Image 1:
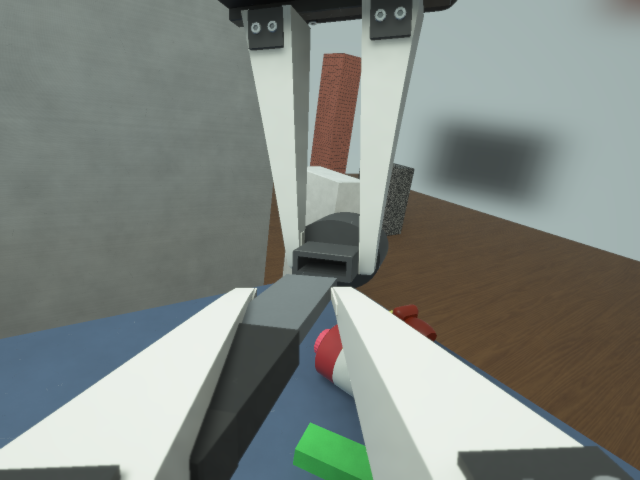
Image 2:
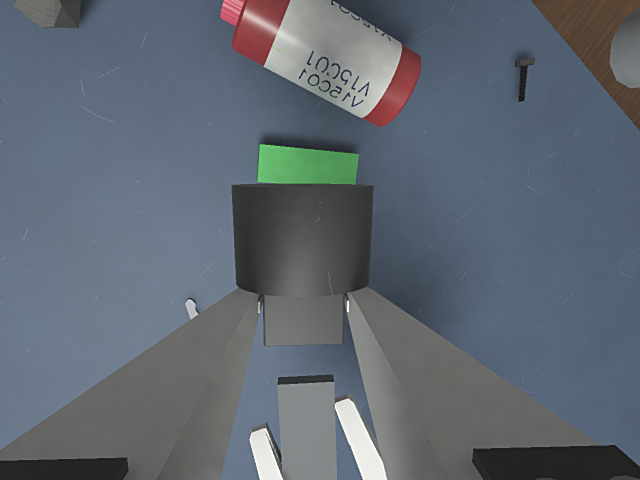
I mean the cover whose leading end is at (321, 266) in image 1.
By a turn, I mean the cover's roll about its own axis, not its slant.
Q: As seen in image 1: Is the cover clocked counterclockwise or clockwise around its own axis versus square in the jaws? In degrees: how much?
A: 2° clockwise
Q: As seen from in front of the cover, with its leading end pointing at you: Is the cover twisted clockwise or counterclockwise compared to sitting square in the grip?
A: clockwise
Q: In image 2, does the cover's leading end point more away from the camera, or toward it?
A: away
